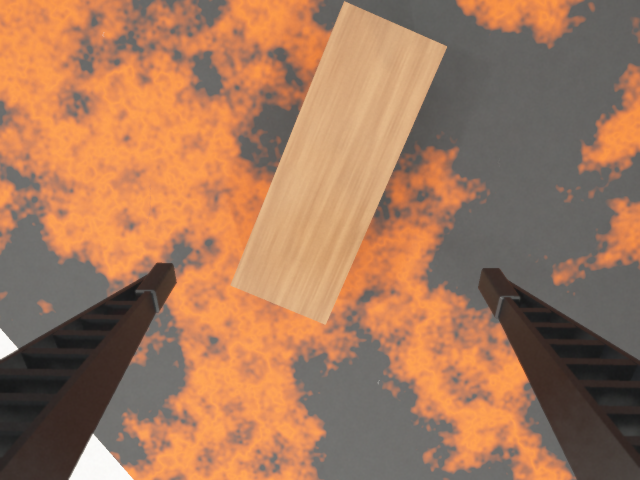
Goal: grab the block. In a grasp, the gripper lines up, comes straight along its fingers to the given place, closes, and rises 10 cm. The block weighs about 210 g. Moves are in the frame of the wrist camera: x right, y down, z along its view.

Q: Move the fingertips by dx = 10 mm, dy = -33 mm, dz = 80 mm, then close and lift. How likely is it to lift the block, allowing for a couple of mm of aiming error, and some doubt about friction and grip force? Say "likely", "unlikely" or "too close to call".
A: too close to call
